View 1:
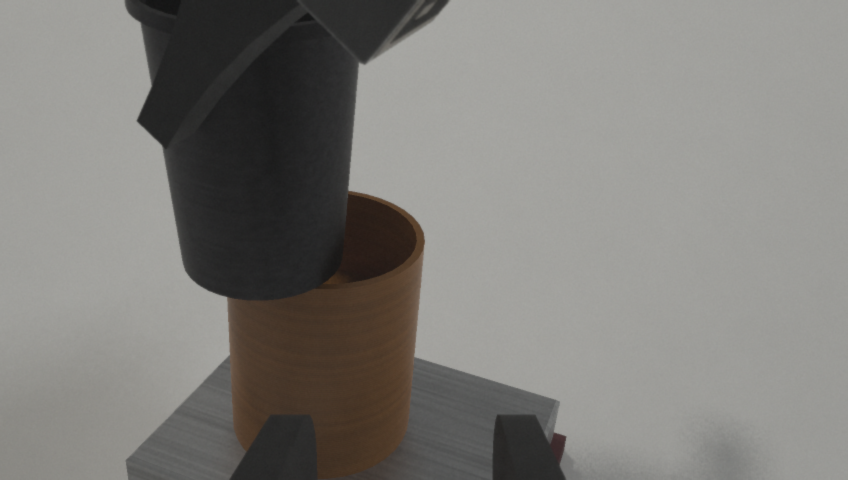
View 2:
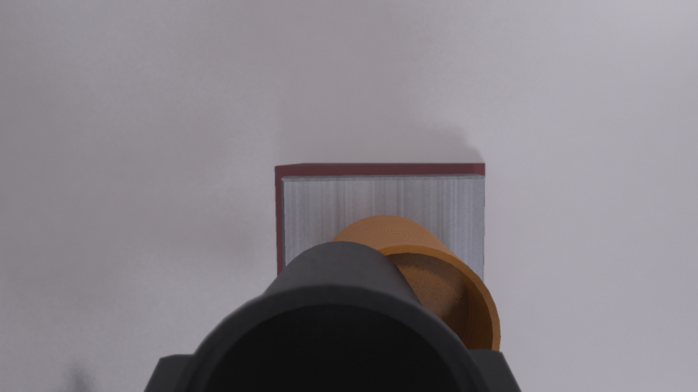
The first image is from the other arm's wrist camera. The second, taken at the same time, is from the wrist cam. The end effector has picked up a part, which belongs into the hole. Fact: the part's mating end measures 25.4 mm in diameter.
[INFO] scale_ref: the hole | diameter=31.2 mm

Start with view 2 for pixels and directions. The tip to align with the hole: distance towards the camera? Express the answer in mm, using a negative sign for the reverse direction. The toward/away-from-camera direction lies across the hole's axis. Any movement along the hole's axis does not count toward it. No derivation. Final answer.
-7.7

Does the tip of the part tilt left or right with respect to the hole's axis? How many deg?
2 degrees right
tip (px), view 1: [264, 253]
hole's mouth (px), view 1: [325, 233]
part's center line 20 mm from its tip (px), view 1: [259, 141]
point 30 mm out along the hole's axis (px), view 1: [329, 64]
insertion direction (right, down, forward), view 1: [-0.08, 0.86, 0.50]
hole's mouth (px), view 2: [406, 338]
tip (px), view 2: [341, 312]
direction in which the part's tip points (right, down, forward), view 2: [0.01, -0.10, 0.99]
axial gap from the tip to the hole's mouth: 0.7 mm
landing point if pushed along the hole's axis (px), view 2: [341, 310]
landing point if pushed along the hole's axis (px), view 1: [264, 257]

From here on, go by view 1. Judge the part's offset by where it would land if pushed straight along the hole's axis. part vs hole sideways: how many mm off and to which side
10.2 mm, left

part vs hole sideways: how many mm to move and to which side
10.2 mm, right
